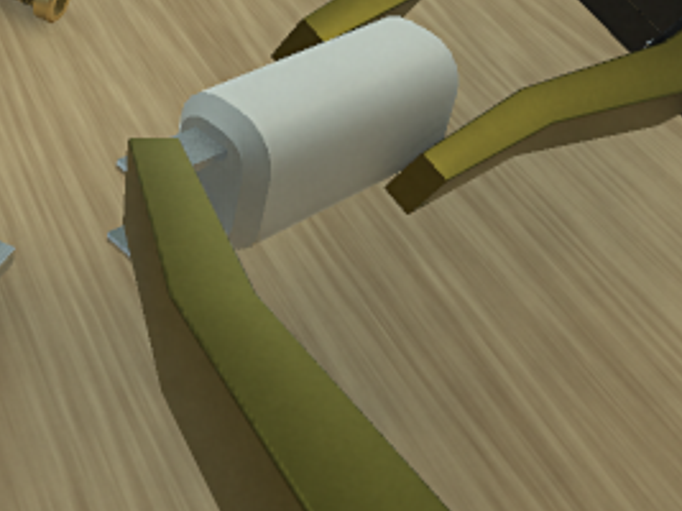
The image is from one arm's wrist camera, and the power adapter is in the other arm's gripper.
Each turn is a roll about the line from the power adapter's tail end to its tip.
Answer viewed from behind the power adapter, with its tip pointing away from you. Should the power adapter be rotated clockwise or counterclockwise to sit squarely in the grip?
counterclockwise
